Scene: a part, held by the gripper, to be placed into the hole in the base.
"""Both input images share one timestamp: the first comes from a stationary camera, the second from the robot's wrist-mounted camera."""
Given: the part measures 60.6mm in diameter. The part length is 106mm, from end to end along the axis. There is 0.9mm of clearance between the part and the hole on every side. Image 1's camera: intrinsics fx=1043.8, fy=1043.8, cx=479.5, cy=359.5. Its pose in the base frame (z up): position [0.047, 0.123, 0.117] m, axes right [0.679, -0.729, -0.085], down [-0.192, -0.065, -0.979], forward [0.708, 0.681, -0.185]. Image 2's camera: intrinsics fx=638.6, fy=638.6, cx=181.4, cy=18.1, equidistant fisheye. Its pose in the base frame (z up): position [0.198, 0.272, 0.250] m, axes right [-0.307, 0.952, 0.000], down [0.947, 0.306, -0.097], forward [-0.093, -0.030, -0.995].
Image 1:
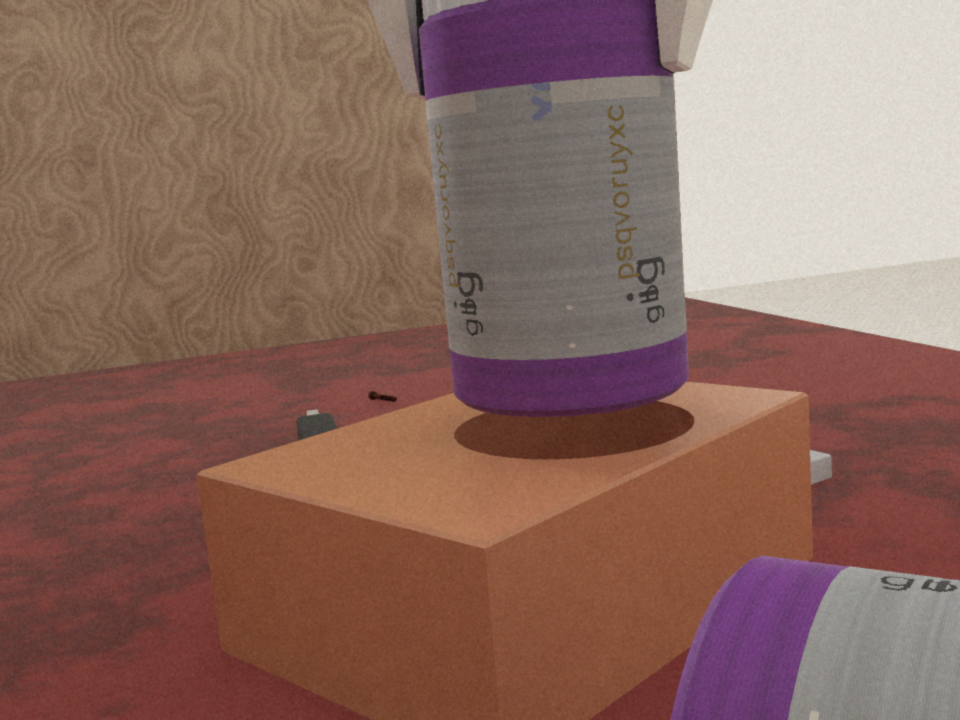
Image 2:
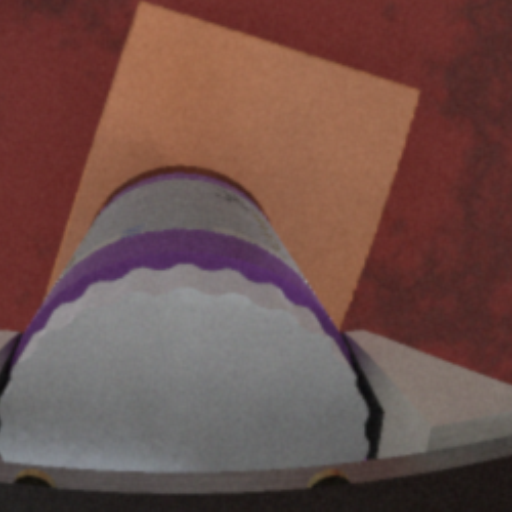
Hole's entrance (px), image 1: (572, 424)
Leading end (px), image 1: (570, 389)
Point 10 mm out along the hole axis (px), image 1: (570, 387)
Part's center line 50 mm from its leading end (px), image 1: (555, 194)
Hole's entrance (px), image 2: (181, 259)
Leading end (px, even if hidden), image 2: (181, 267)
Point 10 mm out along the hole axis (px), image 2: (181, 268)
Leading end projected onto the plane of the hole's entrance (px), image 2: (181, 259)
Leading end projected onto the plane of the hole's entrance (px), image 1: (572, 424)
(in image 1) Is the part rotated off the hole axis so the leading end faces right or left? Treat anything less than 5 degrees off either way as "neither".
neither
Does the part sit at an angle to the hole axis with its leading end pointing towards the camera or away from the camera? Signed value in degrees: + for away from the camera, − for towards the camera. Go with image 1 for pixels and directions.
0
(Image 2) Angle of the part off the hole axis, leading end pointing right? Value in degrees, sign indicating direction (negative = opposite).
0
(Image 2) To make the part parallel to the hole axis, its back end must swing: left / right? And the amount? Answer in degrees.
0 degrees
